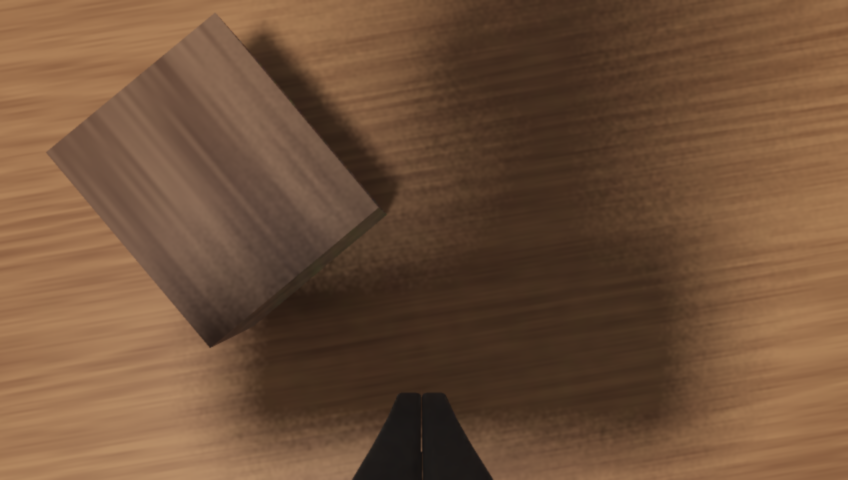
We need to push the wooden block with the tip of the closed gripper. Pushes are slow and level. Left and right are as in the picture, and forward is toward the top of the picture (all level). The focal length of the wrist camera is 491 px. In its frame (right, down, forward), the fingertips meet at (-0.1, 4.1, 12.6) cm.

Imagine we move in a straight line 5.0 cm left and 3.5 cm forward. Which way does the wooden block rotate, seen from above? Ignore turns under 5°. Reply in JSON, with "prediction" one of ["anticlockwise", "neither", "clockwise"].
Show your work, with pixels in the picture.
The push goes from (421, 401) to (224, 266).
In the picture, it goes mostly left.
The center of mass is at (236, 187). Projected to the push's height, it's at (245, 189).
The push's line passes below the center of mass.
Pushing left, below the center of mass, turns it clockwise.
Answer: {"prediction": "clockwise"}
